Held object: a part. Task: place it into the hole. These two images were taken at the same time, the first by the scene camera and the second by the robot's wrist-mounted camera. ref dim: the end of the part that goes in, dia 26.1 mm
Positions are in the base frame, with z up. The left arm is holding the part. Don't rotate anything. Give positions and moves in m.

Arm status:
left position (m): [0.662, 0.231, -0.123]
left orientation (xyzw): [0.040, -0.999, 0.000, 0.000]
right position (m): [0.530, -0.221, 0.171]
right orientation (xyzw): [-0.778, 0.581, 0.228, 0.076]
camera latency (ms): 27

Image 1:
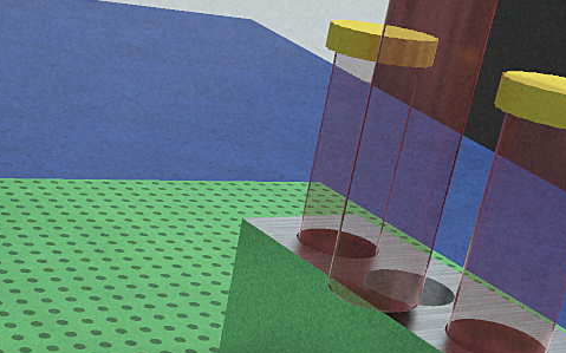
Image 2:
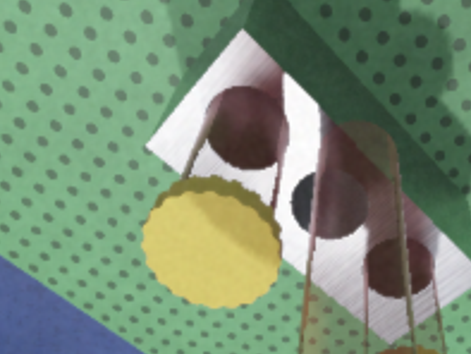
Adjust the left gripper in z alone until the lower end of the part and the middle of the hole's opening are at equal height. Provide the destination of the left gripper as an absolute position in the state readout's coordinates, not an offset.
[0.662, 0.231, -0.124]
